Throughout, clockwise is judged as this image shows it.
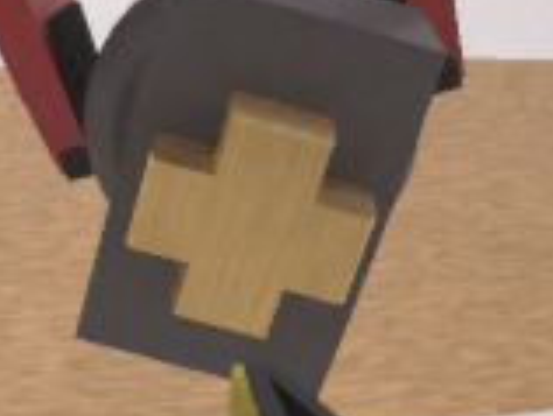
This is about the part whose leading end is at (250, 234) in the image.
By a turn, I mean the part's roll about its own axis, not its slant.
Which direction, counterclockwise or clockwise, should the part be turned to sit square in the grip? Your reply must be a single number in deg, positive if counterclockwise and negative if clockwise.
+32
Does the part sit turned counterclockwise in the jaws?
no
